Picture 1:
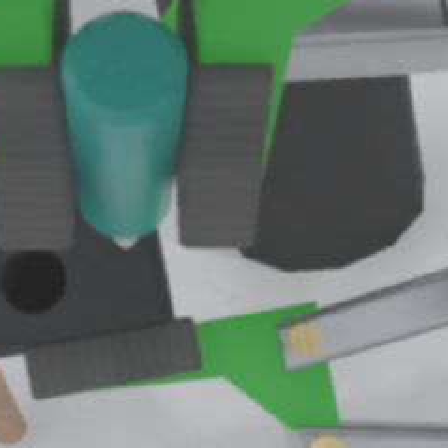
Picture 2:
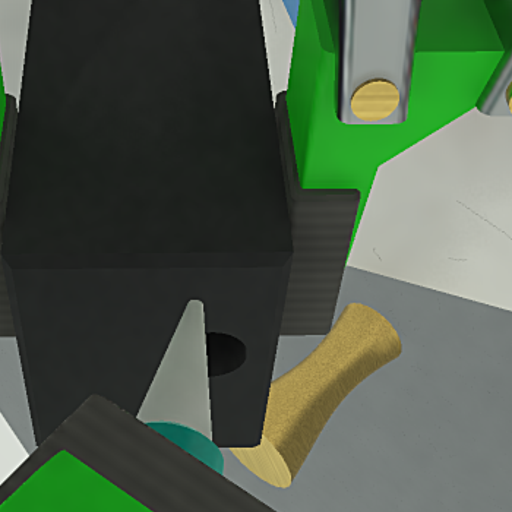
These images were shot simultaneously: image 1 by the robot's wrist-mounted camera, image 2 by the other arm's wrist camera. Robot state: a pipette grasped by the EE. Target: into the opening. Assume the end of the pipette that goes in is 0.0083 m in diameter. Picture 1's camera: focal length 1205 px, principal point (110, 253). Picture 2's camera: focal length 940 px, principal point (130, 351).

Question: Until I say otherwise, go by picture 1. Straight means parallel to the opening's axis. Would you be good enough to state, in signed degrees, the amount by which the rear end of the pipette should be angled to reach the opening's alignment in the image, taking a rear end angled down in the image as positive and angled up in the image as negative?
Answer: +10.3°

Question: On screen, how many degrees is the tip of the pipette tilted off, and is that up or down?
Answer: 10.3°, down

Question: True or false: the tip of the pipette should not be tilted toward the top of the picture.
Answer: False

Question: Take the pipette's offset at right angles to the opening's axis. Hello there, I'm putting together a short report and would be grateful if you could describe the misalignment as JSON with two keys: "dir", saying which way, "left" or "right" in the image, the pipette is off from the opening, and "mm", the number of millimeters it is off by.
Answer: {"dir": "right", "mm": 12.4}

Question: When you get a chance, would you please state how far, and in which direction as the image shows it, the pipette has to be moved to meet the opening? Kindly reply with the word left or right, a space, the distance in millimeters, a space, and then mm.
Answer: left 12.4 mm

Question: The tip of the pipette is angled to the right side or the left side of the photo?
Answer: It is angled to the left side.

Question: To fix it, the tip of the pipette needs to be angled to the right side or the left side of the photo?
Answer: It needs to be angled to the right side.

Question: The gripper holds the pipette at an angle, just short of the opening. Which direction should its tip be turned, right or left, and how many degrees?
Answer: Right, 3.2 degrees

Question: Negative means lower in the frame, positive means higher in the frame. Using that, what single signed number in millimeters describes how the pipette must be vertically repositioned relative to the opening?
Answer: -4.7 mm
